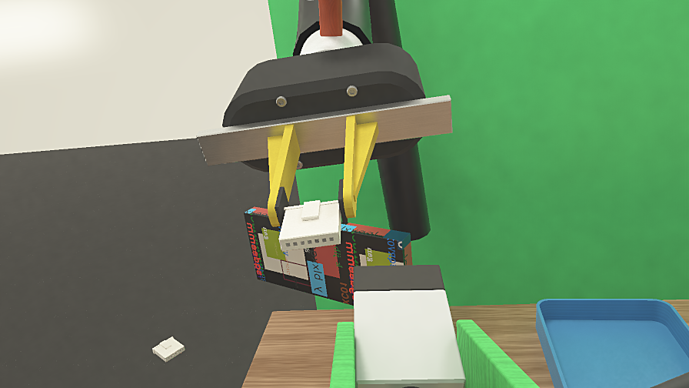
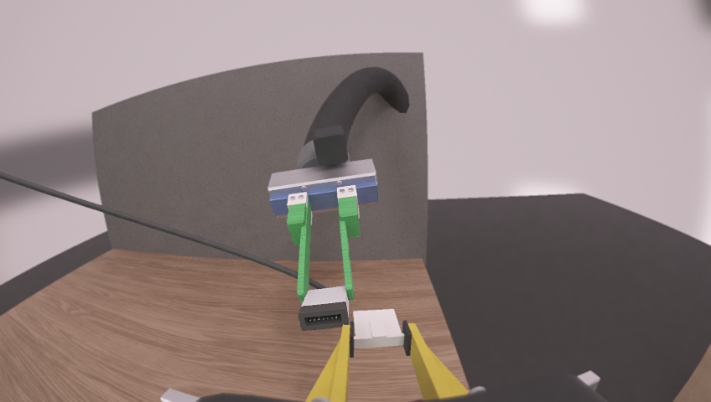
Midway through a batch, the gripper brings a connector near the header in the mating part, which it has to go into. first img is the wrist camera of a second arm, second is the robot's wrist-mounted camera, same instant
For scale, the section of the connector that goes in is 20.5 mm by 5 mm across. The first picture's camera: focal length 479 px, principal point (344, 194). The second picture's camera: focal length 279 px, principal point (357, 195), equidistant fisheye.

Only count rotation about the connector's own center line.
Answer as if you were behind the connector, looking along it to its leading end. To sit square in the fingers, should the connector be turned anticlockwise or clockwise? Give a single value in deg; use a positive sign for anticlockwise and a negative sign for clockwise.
-1
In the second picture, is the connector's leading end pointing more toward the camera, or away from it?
Away
